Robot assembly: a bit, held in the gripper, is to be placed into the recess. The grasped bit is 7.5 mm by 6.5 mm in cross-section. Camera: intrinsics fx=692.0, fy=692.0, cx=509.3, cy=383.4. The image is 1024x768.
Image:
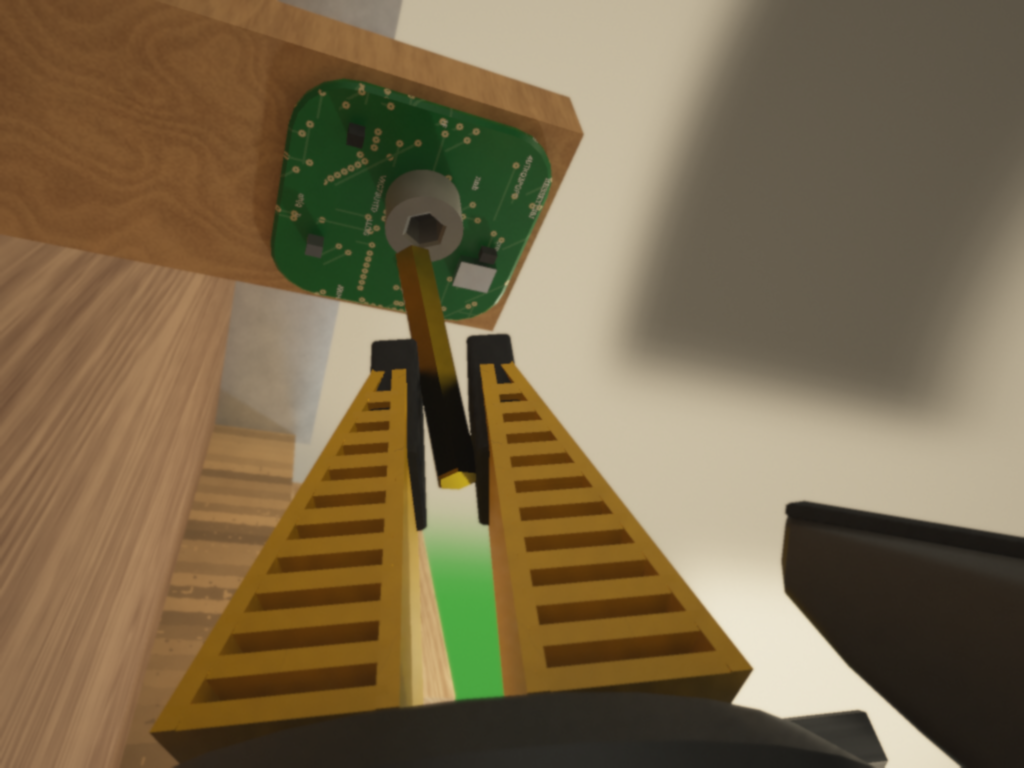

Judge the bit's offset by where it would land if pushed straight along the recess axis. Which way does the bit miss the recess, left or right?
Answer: left
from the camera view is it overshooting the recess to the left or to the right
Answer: to the left
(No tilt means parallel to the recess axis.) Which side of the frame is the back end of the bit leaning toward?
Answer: Right
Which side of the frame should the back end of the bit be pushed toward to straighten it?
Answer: Left
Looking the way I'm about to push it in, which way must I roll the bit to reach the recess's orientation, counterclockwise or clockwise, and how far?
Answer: Clockwise, 19.7°.
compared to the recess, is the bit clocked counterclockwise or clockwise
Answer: counterclockwise
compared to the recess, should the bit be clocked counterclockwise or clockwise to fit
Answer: clockwise
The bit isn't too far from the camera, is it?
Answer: Yes, it is.
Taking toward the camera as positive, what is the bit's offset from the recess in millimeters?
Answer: -2.3 mm
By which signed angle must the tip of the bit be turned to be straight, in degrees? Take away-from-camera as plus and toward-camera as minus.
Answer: +9.0°
